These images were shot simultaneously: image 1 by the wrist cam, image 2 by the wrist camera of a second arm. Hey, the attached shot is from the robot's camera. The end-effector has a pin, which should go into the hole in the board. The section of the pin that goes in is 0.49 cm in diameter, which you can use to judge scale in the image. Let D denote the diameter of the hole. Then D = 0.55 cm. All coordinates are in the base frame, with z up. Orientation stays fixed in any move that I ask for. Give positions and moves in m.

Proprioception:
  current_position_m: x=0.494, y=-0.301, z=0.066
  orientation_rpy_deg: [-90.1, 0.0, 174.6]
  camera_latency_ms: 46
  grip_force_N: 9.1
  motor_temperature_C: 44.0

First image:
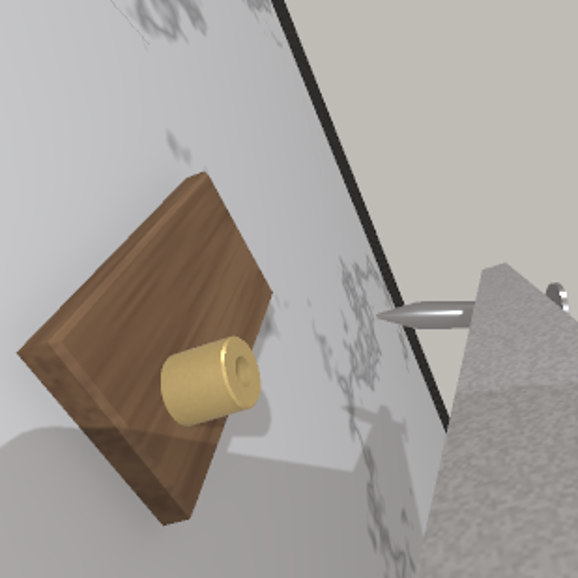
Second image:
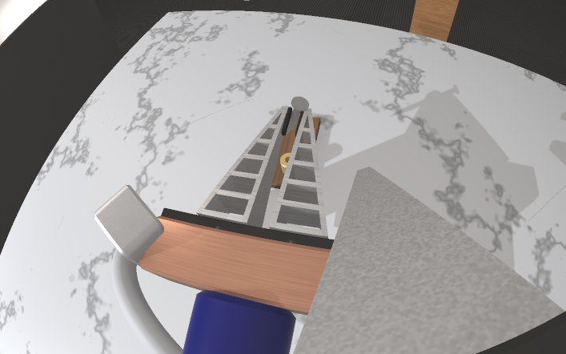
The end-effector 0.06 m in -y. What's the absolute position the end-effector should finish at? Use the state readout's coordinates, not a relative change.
x=0.494, y=-0.361, z=0.066
